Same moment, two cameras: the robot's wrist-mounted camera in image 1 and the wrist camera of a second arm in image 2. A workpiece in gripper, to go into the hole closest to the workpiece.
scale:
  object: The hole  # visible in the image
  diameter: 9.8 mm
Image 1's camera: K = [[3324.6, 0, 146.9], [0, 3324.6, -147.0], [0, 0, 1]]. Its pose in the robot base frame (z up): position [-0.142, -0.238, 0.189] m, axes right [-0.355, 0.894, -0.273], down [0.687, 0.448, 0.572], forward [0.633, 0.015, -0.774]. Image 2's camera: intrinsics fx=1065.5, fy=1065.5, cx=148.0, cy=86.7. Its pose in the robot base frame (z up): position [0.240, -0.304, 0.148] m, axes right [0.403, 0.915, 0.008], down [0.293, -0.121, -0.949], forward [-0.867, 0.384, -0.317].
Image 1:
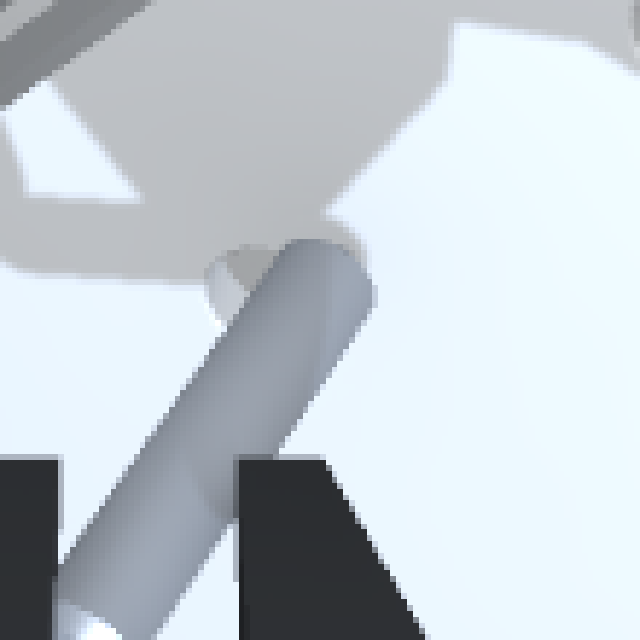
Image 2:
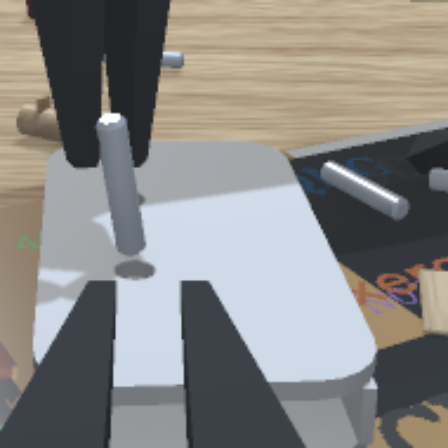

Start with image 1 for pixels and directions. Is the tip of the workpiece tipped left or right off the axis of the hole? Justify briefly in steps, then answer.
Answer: Tip at [333, 269]
30 mm back along its center line: [129, 568]
If it were straight, that would be at [222, 593]
The difference has a component of 95.8 px left
At about 16.11 px/mm, that's 95.8 / 16.11 = 5.9 mm
Its tail end leans asin(5.9 / 30) = 11° that way, so its tip points right
Answer: right
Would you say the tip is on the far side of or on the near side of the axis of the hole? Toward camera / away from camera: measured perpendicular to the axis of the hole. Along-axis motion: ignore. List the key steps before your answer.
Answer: Image 1: tip at [333, 269], hole at [271, 303]
Image 2: tip at [131, 249], hole at [135, 269]
Let g be the gap along the axis, d the offset away from image 1's camera, and s the offset to the right in image 1
s ≈ 3.3 mm
In image 1 it looks -3.6 mm out along the axis: 0.71 g + 0.7 d - 0.01 s = -3.6
In image 2 it looks 4.9 mm out along the axis: 0.88 g - 0.4 d + 0.25 s = 4.9
Solving: g = 1.6 mm, d = -6.7 mm
Answer: near side
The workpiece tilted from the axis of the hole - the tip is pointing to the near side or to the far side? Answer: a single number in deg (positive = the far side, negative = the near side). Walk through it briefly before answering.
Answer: If it were straight, the workpiece would be seen about 45° from end-on
It's seen about 49° from end-on
Its tail end leans 49 - 45 = 4° to the far side, so its tip points to the near side
Answer: -4
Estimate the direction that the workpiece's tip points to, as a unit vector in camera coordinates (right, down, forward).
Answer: [0.46, -0.53, 0.71]
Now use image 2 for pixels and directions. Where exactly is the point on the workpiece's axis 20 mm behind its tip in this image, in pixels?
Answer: [120, 183]
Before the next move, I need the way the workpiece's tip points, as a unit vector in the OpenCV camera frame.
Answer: [0.13, 0.88, 0.46]
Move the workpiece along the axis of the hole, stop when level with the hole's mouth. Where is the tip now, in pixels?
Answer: [131, 255]
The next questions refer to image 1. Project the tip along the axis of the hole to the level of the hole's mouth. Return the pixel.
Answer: [338, 254]
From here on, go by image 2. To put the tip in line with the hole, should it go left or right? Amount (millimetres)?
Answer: 0.8 mm right
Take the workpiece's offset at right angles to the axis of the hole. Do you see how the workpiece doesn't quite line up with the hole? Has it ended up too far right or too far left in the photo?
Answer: It's ended up too far left.
